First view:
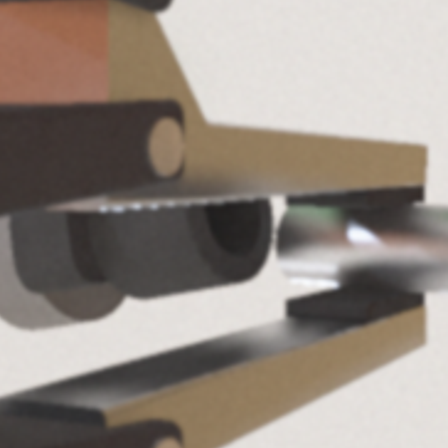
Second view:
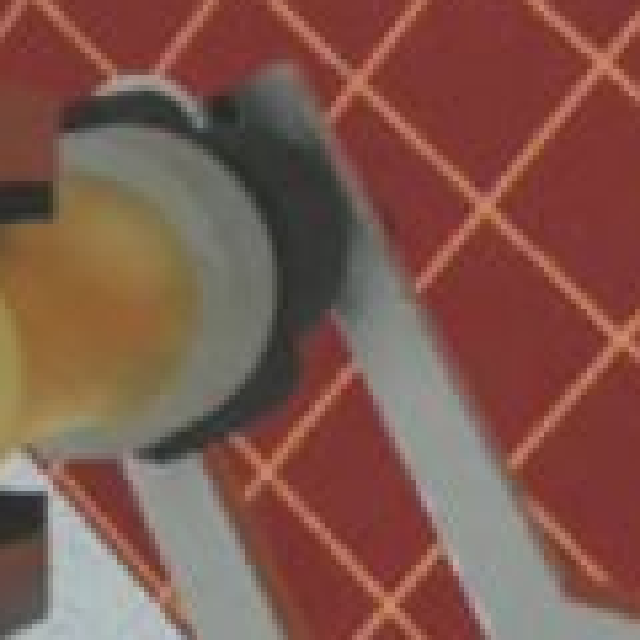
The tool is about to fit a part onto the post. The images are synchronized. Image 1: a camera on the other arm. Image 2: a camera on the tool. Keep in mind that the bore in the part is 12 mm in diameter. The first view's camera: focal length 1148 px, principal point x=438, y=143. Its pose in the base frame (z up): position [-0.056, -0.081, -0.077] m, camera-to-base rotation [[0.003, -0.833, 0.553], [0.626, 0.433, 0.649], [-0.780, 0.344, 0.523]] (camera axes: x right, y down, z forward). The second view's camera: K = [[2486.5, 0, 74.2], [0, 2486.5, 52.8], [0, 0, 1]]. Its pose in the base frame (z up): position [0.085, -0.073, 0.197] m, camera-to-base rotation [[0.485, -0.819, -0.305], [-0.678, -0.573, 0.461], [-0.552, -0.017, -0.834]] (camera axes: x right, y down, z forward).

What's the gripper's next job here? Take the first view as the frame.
Swing the part's rear end 12° toward the top of the picture and 5° to the far side, pivoting on its leading end. Shift the part 3.5 mm toward the bottom of the picture and 11.5 mm to the far side. Then slide it straight on.
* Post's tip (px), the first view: x=301, y=240
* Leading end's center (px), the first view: x=233, y=210
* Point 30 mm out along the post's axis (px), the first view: x=142, y=231
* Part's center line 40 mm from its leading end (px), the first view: x=5, y=257
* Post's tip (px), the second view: x=137, y=141
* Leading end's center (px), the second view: x=237, y=239
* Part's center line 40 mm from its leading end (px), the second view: x=49, y=308
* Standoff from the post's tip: 2.1 mm
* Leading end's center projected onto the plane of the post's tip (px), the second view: x=241, y=240
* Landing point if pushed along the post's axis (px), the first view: x=246, y=211
